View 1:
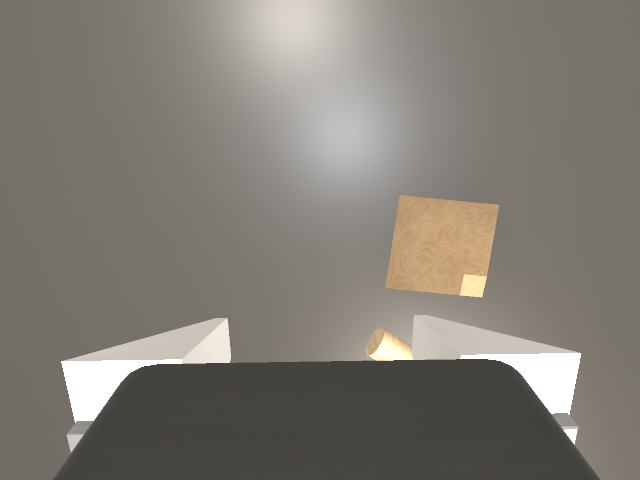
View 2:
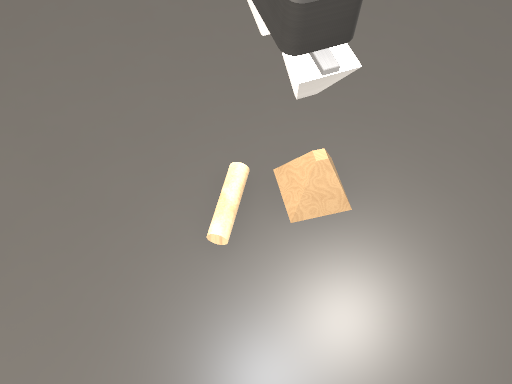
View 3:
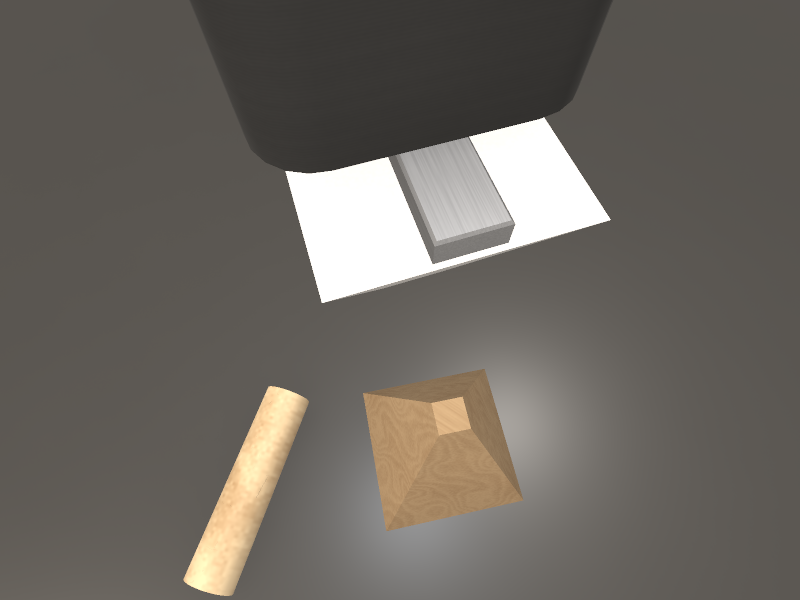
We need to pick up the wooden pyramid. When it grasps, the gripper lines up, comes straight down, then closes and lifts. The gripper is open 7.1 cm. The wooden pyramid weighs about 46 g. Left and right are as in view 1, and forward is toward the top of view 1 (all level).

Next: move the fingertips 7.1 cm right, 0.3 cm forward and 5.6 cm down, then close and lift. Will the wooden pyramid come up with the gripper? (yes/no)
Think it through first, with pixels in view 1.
Open fingertips: (389, 275) and (528, 273)
Their height above the table: 3.9 cm
Way in: clear.
The fingers overlap it by 1.7 cm from their tips.
Width at the pads: 2.6 cm
Once gripped, the pads press on it about 25° from head-on.
Weight: about 46 g
Center of mass: (448, 257), 0.1 cm horizontally from the middle of where it's gripped
The pads can hold that.
Answer: yes

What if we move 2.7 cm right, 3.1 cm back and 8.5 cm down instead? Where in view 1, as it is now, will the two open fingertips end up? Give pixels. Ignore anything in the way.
(306, 309) and (424, 307)

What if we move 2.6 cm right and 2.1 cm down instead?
(299, 311) and (462, 309)

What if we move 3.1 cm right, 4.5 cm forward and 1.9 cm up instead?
(308, 240) and (534, 236)

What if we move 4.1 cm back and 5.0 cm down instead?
(252, 356) and (387, 354)
